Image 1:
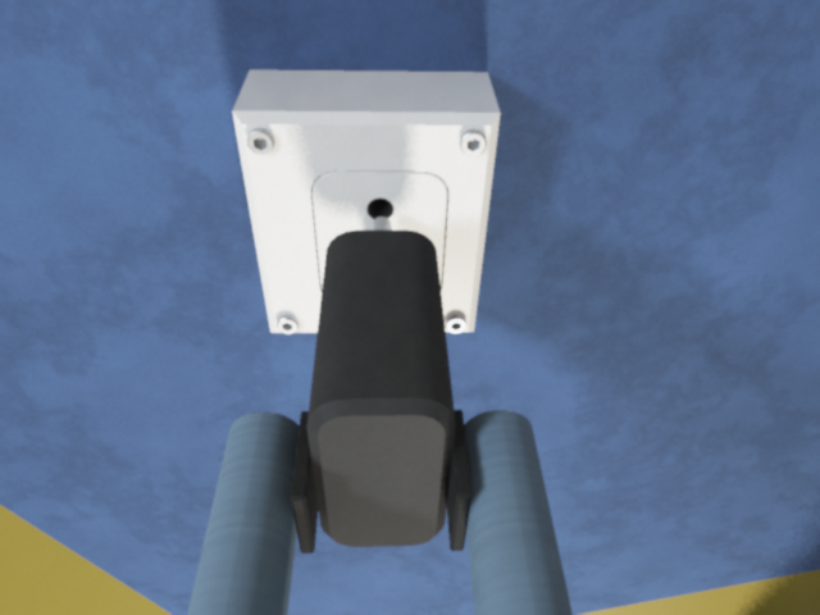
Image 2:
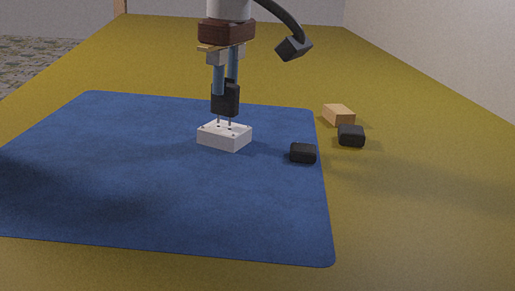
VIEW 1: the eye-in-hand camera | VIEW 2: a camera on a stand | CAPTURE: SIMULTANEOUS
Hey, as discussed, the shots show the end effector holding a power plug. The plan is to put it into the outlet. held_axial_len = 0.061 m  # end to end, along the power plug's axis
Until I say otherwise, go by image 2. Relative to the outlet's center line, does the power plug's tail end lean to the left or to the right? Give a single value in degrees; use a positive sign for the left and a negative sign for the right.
0
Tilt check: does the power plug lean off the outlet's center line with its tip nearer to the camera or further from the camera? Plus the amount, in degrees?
0°
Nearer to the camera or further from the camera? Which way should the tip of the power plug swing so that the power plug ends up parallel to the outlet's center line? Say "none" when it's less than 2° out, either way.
none
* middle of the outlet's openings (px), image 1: [380, 243]
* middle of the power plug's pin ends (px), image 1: [382, 257]
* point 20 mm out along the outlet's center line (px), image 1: [380, 298]
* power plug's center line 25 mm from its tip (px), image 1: [382, 332]
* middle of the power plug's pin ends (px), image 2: [223, 124]
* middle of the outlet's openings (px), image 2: [223, 127]
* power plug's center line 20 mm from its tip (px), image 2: [224, 111]
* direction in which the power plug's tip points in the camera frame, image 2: [-0.07, 0.92, 0.39]
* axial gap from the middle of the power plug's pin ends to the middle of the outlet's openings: 5.4 mm
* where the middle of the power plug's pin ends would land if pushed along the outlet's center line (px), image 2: [223, 127]
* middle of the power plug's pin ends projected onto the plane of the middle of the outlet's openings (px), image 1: [382, 244]
